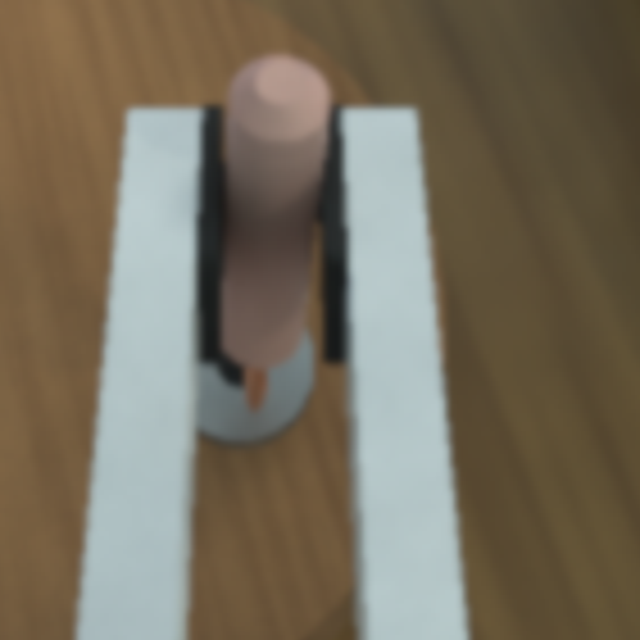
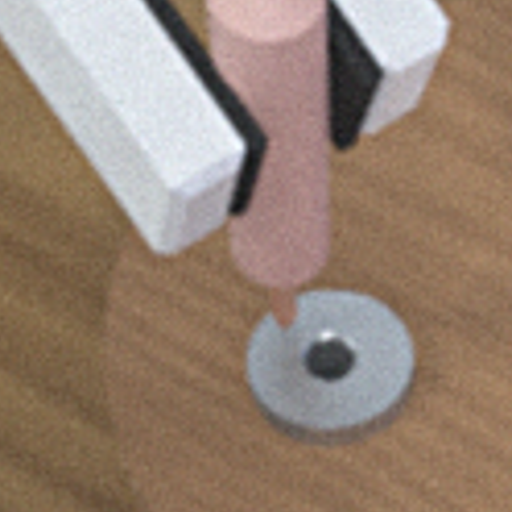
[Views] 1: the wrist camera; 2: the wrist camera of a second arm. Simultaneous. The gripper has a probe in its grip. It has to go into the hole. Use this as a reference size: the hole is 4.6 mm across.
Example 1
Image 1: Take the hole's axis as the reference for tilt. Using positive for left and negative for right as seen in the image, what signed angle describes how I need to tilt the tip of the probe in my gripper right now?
-3°

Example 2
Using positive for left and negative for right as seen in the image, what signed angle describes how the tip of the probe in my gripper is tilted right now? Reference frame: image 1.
3°

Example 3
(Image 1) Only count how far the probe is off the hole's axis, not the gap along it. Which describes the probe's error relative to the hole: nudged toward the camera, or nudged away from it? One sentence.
It's nudged toward the camera.

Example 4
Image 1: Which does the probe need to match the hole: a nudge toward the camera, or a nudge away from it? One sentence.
It needs a nudge away from the camera.

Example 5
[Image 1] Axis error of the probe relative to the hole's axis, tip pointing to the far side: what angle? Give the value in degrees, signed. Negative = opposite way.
-11

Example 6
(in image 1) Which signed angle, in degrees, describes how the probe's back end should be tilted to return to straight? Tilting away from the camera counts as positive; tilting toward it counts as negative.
-11°
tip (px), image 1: (253, 412)
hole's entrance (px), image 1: (240, 362)
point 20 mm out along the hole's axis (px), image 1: (237, 293)
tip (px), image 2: (285, 330)
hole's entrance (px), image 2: (329, 358)
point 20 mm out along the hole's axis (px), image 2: (308, 209)
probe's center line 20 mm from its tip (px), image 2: (279, 218)
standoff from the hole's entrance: 0 mm
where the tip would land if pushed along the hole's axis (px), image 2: (285, 331)
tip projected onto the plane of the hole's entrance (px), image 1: (253, 412)
